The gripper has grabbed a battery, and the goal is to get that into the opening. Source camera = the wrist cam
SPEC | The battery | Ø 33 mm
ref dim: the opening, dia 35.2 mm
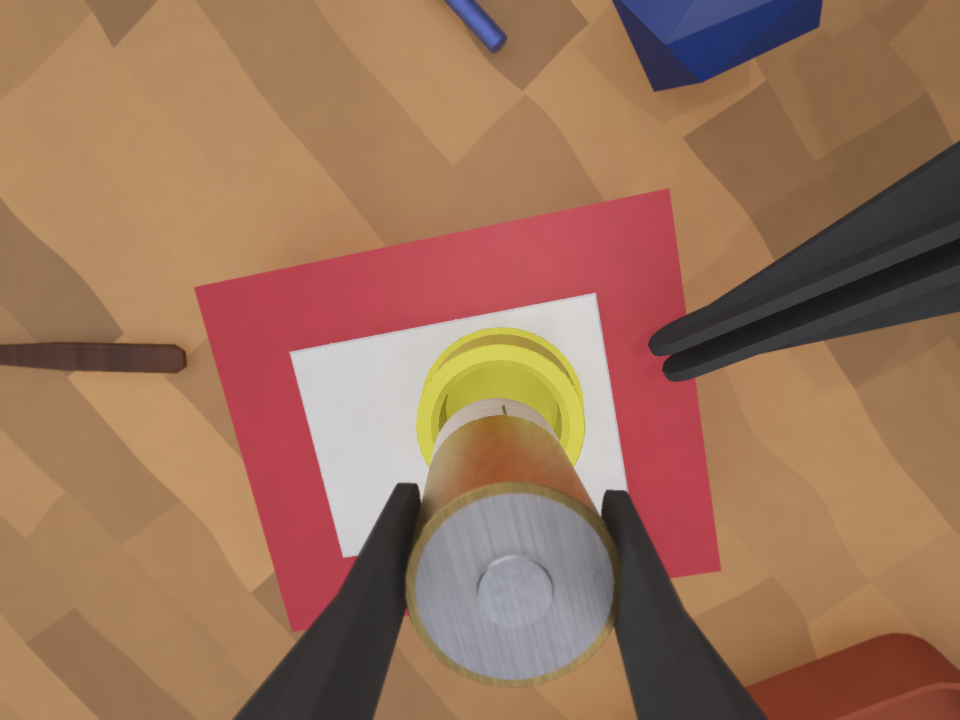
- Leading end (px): [496, 460]
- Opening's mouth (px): [499, 428]
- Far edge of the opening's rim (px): [494, 486]
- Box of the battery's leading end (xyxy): [433, 398, 560, 521]
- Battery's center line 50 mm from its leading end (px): [509, 553]
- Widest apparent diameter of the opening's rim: 125 px
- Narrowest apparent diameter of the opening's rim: 119 px
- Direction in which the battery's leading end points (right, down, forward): [-0.01, -0.14, 0.99]
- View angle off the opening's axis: 17.7 deg
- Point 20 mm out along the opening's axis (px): [497, 453]
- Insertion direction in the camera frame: [0.06, -0.18, 0.98]

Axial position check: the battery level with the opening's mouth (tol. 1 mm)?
No
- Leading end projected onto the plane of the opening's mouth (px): [498, 441]

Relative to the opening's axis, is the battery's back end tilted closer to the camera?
Yes

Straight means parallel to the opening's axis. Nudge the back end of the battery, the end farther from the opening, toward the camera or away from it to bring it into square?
Away from it

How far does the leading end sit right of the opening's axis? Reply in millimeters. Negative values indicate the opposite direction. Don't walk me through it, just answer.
-0.1

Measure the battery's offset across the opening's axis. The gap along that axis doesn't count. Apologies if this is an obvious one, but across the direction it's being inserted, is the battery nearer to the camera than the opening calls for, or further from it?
further

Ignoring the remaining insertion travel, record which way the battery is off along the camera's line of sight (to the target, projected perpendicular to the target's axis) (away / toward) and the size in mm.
Away, 4.0 mm
